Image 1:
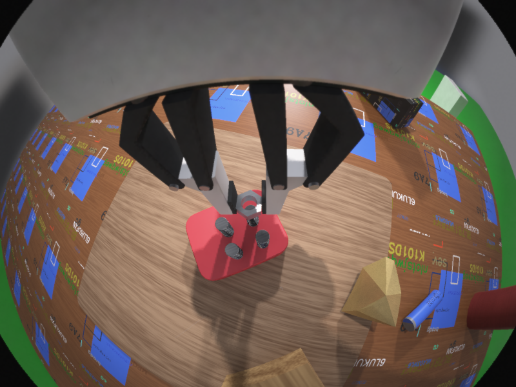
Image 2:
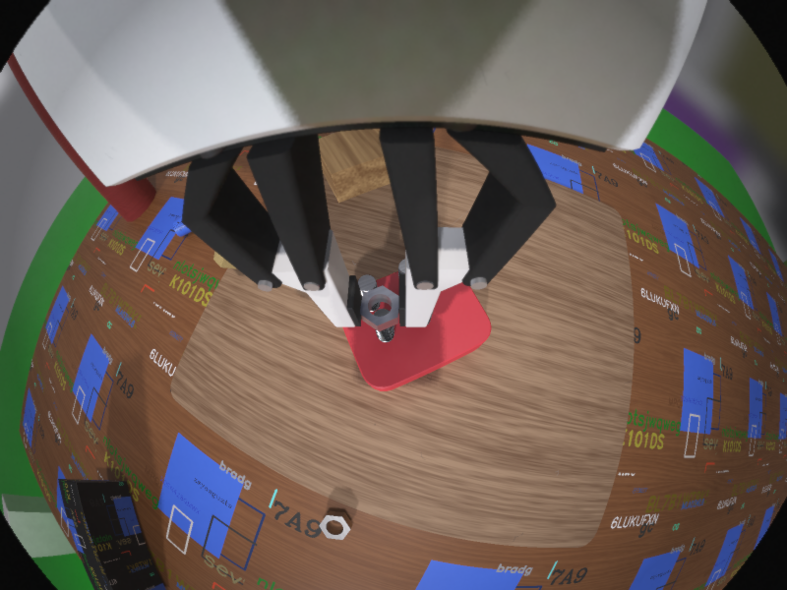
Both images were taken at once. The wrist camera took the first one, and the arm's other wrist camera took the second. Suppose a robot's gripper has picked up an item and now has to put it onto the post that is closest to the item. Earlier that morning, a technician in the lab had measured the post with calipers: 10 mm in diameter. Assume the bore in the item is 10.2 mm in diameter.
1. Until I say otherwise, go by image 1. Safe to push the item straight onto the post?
Yes. It's lined up and straight, so guide it straight on.
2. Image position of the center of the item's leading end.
(250, 207)
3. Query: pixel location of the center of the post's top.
(250, 210)
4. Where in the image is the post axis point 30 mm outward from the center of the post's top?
(246, 193)
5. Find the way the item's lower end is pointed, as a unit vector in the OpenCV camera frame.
[0.05, 0.43, 0.90]
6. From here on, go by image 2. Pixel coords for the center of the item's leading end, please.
(381, 312)
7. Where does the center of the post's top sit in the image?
(382, 317)
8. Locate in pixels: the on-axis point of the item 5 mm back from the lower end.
(380, 308)
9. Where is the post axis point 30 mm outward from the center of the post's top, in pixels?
(377, 290)
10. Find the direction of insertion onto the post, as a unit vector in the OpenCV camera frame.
[0.04, 0.43, 0.90]
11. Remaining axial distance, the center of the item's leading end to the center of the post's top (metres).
0.0071 m
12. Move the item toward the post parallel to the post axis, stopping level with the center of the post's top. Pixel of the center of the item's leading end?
(382, 317)
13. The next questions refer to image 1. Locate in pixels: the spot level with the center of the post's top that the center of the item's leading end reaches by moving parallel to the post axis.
(250, 210)
